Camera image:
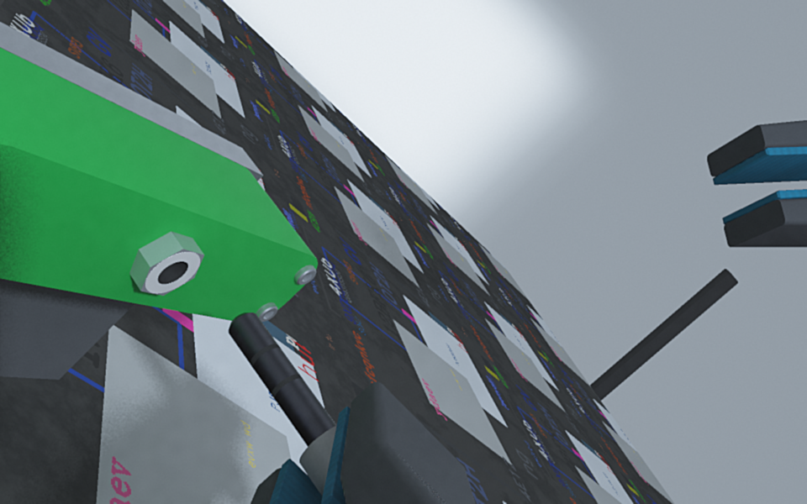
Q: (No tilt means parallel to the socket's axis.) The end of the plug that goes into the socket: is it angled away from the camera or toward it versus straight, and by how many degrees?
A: Away from the camera, 2°

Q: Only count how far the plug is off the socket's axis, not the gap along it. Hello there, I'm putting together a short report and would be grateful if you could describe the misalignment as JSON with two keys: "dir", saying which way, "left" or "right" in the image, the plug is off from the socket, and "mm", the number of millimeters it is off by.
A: {"dir": "right", "mm": 5.4}

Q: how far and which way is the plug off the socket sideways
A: 5.4 mm right

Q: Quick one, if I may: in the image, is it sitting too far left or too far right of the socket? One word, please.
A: right

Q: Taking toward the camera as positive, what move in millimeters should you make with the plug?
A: 0.7 mm
